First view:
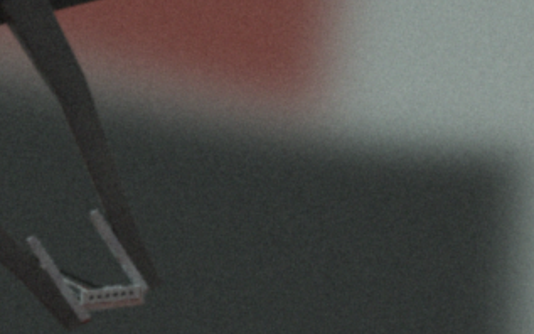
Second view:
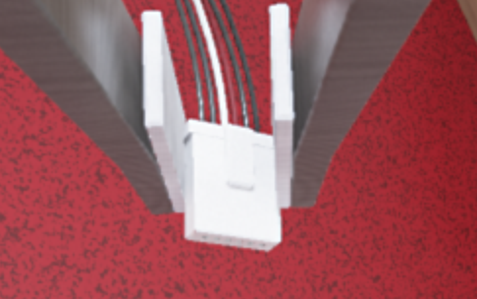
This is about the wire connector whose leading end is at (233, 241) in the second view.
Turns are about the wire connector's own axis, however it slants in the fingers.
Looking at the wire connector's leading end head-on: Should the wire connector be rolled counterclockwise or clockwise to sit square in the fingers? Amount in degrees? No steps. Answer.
counterclockwise, 26°
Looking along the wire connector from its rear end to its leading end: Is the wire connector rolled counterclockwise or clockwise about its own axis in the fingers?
counterclockwise
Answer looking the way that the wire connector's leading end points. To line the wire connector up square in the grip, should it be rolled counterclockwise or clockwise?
clockwise
